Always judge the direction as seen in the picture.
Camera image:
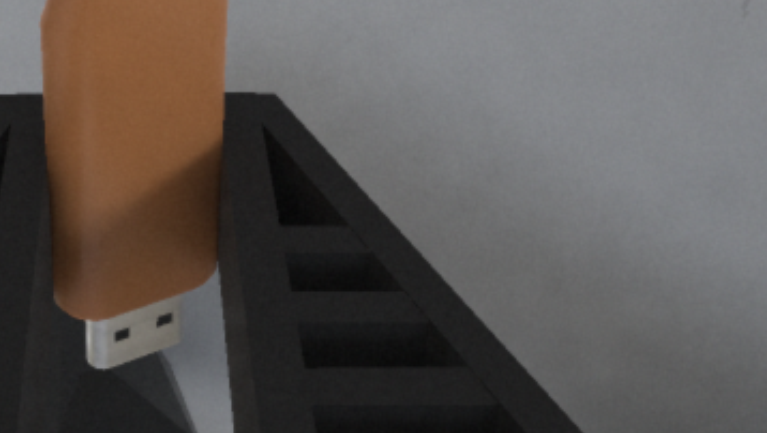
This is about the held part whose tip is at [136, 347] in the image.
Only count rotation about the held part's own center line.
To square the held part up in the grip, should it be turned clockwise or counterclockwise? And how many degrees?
26 deg clockwise
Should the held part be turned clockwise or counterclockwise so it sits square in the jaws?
clockwise
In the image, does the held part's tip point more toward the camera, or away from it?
away
